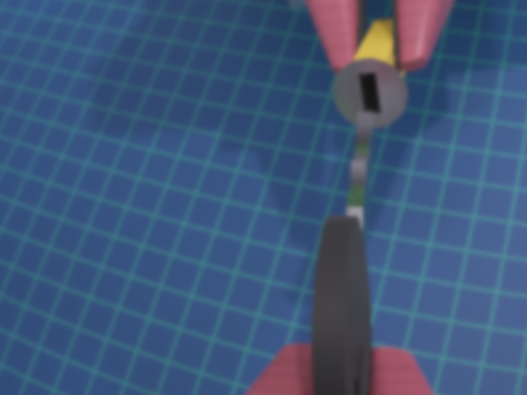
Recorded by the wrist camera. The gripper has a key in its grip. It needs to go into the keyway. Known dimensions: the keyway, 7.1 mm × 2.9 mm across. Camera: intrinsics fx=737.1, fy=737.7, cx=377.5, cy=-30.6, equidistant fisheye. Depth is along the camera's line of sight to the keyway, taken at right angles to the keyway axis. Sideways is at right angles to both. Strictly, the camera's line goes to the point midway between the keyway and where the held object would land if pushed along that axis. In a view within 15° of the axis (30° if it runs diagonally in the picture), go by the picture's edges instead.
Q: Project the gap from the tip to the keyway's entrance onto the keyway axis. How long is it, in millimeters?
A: 2 mm
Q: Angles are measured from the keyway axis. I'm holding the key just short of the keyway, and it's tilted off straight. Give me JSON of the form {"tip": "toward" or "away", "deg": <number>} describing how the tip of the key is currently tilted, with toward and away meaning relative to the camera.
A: {"tip": "toward", "deg": 12}
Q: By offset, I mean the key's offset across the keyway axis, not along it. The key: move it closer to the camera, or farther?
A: Closer
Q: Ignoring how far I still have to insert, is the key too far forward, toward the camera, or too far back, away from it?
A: It's too far back.
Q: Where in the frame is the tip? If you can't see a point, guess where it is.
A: (366, 116)
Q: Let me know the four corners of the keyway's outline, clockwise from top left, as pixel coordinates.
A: (358, 73), (375, 72), (381, 112), (364, 114)
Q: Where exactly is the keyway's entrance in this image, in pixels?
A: (370, 93)
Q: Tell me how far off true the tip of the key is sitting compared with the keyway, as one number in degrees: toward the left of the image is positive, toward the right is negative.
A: 9°
